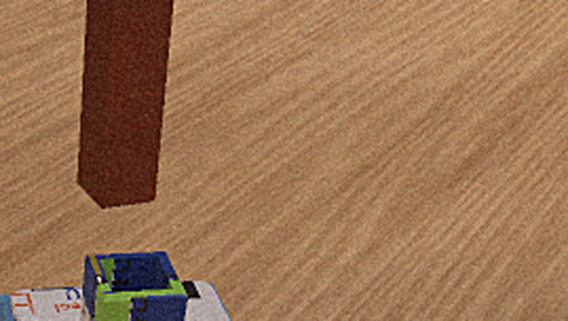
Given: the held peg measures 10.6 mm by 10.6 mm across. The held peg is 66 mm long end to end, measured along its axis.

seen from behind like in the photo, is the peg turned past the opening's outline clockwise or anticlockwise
anticlockwise
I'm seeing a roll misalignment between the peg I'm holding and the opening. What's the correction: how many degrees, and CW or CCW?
11° CW
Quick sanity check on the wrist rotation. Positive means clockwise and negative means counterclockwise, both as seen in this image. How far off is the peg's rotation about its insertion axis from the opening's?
-11°
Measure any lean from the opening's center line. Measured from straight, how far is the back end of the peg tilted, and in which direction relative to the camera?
3°, away from the camera
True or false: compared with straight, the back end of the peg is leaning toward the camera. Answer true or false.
false
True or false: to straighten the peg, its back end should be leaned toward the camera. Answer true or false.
true
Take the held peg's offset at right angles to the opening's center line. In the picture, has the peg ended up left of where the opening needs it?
Yes
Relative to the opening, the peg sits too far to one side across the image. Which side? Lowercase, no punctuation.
left
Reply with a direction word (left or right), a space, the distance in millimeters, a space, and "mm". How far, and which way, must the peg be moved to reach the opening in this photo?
right 5.1 mm
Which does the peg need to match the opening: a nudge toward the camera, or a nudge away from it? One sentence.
It needs a nudge toward the camera.
